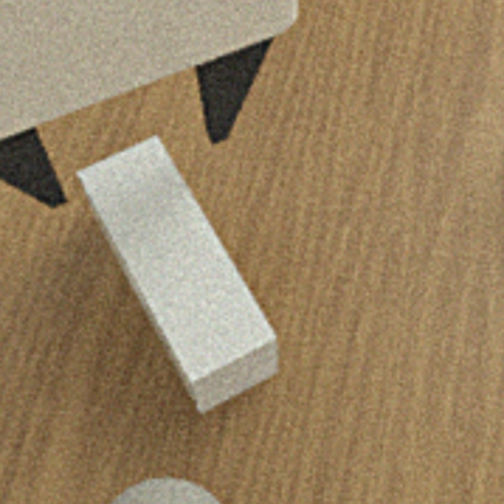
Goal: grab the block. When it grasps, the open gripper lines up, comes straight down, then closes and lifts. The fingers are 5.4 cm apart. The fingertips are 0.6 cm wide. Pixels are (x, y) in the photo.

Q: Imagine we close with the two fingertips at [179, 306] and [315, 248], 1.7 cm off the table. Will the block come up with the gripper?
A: No
